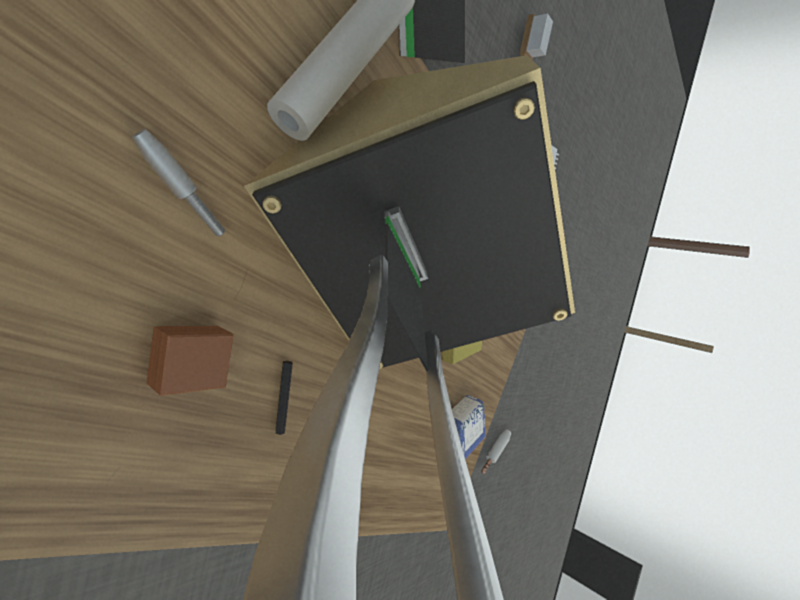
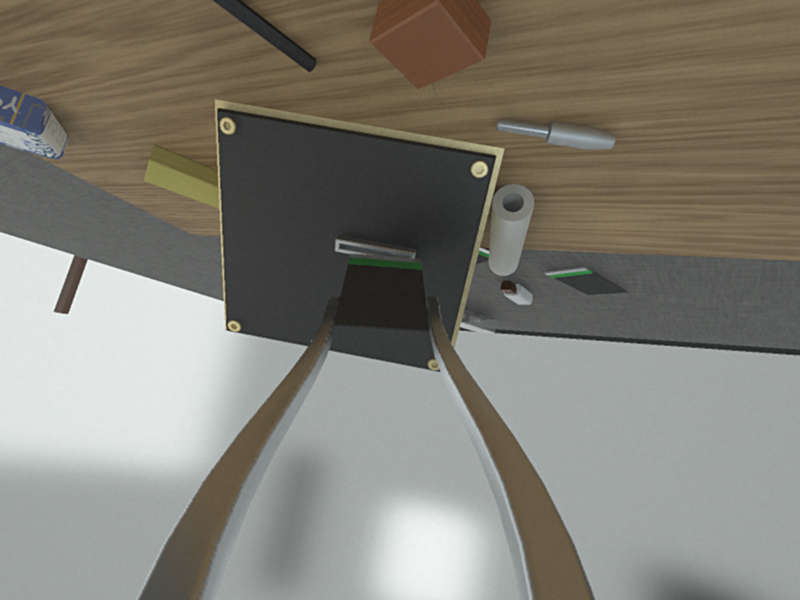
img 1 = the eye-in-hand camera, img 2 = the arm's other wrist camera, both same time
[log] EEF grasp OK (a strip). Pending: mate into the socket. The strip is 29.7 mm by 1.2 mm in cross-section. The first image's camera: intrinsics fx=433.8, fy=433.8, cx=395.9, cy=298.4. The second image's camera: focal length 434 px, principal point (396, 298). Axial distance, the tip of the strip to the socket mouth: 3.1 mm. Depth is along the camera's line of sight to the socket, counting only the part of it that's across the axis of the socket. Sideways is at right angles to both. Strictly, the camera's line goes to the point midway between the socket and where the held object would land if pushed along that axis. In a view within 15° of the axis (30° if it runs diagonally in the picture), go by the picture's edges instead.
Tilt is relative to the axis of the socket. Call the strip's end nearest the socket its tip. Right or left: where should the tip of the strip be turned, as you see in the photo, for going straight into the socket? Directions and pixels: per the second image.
right

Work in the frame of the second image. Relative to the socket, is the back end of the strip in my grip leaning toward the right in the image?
Yes

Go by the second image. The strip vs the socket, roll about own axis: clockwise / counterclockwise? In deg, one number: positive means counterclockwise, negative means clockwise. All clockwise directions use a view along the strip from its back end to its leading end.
3.0

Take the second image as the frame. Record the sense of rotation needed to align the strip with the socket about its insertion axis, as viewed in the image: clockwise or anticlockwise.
clockwise

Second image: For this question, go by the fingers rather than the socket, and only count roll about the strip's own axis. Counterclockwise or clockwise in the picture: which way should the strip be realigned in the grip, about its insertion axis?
counterclockwise
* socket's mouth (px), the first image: (407, 250)
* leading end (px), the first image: (403, 244)
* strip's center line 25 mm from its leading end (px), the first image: (405, 279)
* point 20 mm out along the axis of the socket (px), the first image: (410, 282)
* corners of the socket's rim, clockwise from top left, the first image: (390, 220), (396, 218), (422, 277), (417, 279)
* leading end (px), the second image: (385, 257)
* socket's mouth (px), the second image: (374, 252)
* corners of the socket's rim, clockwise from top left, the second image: (339, 243), (410, 256), (409, 261), (338, 248)
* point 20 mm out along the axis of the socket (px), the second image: (365, 270)
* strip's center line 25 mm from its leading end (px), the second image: (384, 284)
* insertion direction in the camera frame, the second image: [0.12, -0.45, 0.89]
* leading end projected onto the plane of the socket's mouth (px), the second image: (386, 254)
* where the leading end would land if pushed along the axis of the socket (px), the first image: (402, 240)
